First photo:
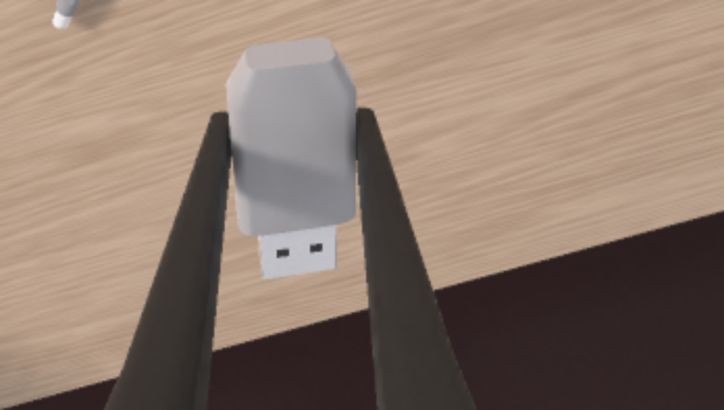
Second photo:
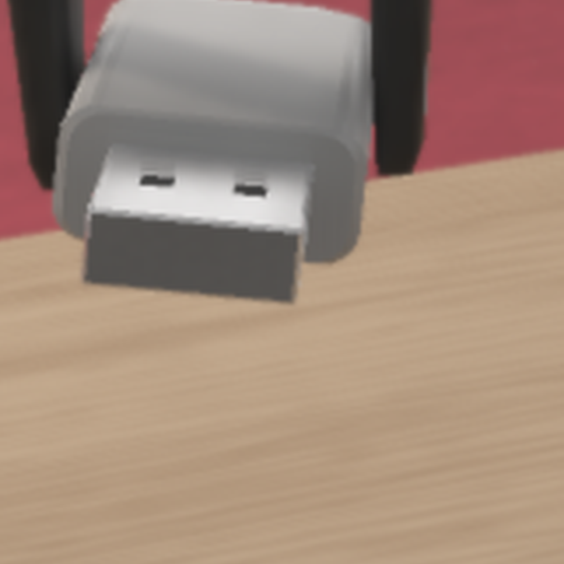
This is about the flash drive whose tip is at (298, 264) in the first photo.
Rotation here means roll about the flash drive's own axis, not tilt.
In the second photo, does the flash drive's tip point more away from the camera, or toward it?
toward

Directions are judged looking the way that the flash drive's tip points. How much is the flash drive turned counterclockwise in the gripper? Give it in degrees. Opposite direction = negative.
+8.5
